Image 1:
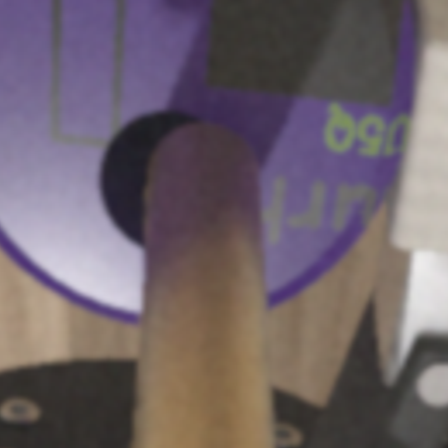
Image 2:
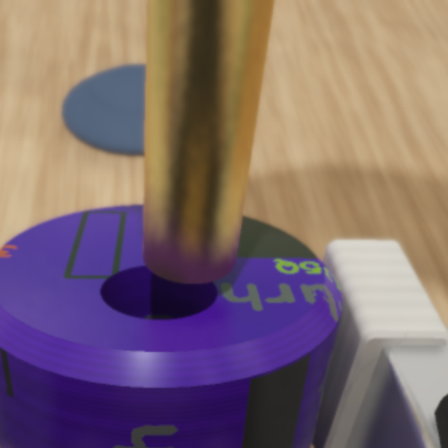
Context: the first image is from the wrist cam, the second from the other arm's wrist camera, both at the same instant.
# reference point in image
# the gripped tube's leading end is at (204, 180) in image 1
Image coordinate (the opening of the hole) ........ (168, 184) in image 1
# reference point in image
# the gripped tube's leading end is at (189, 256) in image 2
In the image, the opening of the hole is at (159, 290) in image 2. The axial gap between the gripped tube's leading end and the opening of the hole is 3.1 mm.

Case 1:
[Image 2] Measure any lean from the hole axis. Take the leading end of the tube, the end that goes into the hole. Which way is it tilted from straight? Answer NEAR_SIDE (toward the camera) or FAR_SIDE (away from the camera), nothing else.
FAR_SIDE
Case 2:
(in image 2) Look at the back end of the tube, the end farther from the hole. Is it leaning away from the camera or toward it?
Toward it
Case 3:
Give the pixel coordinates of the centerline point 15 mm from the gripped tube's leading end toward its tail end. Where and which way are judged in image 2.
(201, 108)
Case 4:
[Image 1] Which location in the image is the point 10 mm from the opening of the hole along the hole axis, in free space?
(164, 222)
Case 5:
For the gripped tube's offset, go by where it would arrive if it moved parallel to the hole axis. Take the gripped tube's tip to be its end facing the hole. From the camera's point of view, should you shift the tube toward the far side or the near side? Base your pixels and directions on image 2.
The near side
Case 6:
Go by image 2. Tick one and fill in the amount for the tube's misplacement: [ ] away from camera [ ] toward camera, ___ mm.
Away from camera, 1.8 mm
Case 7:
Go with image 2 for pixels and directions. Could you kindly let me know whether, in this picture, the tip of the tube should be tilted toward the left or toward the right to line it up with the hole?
The tip should be tilted toward the right.
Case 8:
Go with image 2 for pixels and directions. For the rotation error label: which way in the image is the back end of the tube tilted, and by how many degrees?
Right, 1.5°
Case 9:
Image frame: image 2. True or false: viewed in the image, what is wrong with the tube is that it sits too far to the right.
True
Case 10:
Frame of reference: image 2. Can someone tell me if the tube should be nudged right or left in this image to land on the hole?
It should be nudged left.
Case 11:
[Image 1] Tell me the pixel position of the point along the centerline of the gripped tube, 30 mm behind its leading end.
(204, 374)
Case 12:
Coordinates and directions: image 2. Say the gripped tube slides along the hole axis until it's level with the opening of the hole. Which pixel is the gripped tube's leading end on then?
(187, 283)
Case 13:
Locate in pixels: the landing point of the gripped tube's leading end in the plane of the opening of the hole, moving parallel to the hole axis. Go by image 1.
(204, 168)
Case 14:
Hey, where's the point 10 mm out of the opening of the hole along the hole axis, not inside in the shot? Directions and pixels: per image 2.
(160, 196)
